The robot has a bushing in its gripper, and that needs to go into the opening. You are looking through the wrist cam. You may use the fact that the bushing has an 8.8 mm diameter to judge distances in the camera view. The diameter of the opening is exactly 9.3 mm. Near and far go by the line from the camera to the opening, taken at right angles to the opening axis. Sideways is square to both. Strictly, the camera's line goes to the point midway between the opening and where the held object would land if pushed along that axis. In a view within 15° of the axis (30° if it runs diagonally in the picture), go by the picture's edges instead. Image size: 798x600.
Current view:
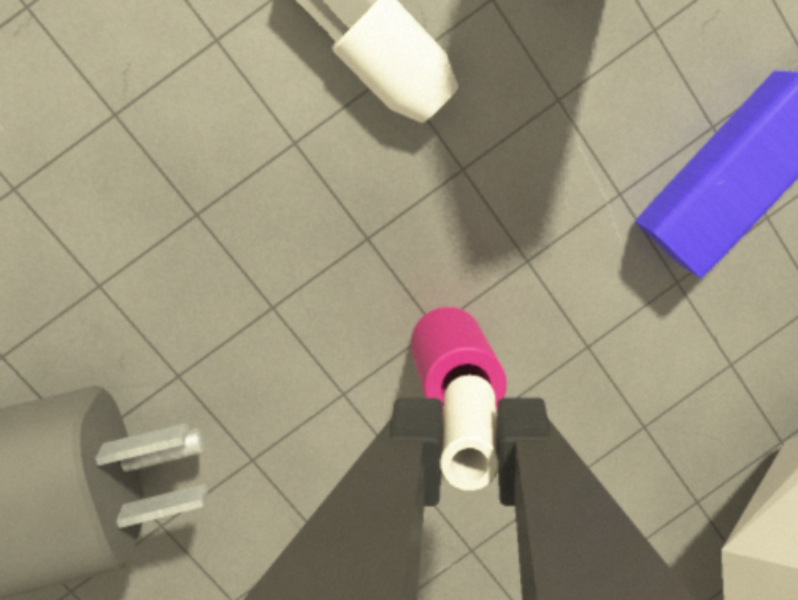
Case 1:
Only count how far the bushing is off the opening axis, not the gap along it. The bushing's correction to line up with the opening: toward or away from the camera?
Away
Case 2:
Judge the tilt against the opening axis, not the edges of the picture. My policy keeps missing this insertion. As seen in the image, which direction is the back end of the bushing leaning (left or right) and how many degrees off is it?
Left, 9 degrees
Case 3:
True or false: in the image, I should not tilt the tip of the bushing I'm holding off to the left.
False
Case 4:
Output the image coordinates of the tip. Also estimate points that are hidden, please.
(469, 399)
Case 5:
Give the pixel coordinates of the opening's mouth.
(466, 387)
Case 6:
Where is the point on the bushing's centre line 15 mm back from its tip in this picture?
(469, 436)
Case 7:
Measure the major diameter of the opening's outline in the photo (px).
51 px
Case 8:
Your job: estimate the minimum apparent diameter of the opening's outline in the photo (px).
47 px
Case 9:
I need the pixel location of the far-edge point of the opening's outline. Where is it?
(475, 409)
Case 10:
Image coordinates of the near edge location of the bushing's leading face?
(460, 377)
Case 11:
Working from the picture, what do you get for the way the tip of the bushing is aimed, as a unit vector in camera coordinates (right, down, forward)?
[0.00, -0.27, 0.96]
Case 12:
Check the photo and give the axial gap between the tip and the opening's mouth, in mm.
8.0 mm
